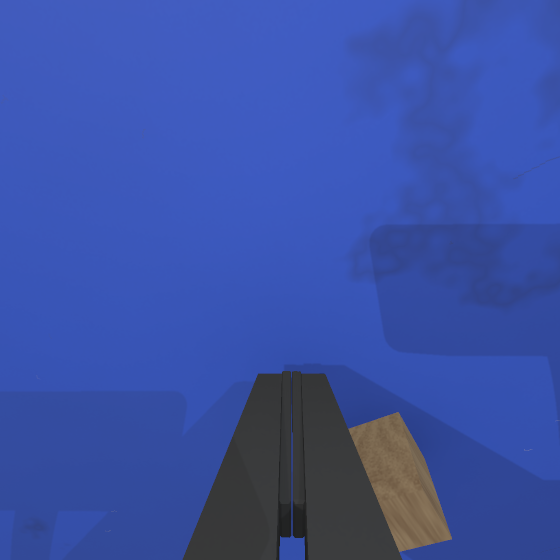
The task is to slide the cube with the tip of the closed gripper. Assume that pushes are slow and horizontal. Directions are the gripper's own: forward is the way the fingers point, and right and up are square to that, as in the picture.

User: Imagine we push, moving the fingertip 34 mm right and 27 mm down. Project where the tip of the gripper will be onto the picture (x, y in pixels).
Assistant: [407, 455]

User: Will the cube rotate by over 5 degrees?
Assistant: Yes.
